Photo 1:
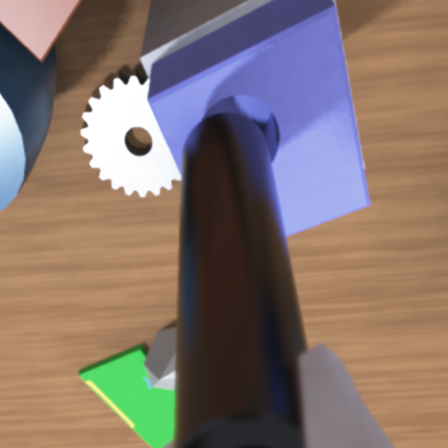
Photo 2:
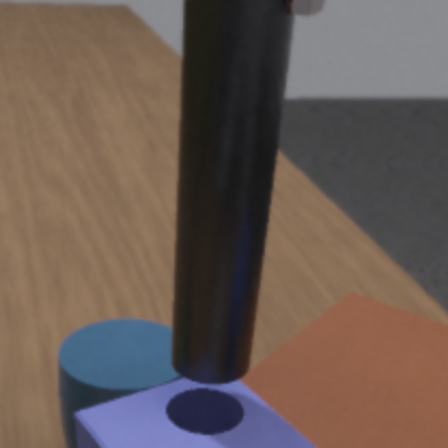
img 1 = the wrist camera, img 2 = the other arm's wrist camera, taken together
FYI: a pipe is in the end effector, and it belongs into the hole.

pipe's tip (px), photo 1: (225,161)
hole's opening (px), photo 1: (237,142)
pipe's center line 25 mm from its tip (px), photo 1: (230,224)
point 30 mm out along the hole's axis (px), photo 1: (243,213)
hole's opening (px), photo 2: (205,410)
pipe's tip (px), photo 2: (210,361)
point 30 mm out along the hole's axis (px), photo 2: (211,297)
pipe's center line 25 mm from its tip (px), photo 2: (218,261)
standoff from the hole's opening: 12 mm
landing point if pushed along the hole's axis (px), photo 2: (208,402)
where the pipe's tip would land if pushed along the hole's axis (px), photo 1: (223,136)
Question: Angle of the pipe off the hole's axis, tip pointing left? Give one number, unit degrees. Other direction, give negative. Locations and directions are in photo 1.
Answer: 1
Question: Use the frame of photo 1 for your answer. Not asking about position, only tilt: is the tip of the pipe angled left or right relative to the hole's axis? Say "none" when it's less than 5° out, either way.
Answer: none
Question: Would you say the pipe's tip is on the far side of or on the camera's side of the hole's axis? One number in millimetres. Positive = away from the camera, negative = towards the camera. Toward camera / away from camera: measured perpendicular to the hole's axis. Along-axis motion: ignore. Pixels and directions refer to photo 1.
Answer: -2
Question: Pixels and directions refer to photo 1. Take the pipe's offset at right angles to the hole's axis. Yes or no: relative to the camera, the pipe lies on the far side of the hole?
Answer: No
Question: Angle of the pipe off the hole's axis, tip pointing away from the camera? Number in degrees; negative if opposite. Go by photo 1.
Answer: 1
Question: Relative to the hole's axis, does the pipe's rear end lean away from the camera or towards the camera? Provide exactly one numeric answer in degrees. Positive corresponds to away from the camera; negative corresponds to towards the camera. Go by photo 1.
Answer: -1
